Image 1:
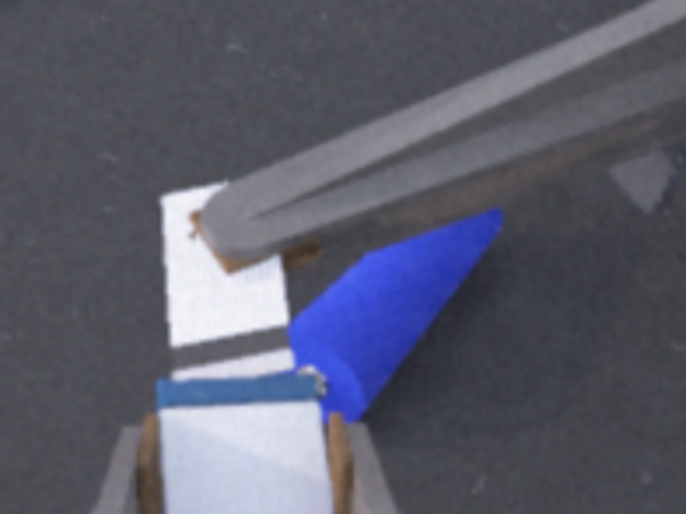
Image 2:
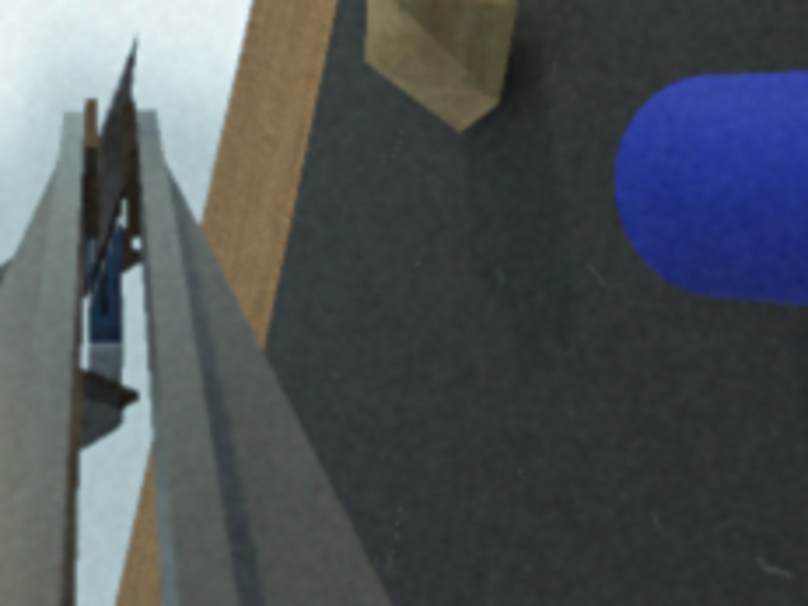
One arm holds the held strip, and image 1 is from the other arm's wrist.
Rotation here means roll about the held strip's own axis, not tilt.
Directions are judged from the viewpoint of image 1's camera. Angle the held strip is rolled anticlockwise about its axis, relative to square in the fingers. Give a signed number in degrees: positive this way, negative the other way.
16.0

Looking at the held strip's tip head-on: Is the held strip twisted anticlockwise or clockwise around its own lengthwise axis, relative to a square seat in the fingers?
Anticlockwise

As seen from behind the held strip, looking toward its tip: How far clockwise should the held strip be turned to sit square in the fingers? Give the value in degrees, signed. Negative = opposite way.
-16.0

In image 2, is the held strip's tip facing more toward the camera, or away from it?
Away

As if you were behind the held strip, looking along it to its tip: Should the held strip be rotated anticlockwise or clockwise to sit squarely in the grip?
Anticlockwise
